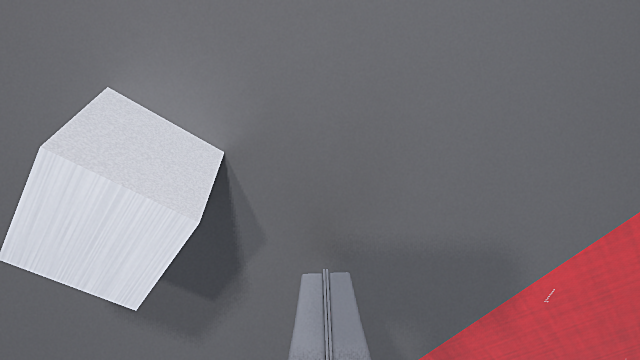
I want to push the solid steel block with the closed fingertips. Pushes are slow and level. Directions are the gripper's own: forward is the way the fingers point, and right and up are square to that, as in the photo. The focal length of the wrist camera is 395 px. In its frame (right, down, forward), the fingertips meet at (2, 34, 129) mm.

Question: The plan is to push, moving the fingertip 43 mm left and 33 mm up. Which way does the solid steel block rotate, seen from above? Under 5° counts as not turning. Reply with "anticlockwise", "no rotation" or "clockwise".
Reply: no rotation

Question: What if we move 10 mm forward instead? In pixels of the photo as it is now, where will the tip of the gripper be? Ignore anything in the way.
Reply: (325, 262)

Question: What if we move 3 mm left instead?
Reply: (316, 286)

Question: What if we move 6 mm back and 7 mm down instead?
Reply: (327, 315)
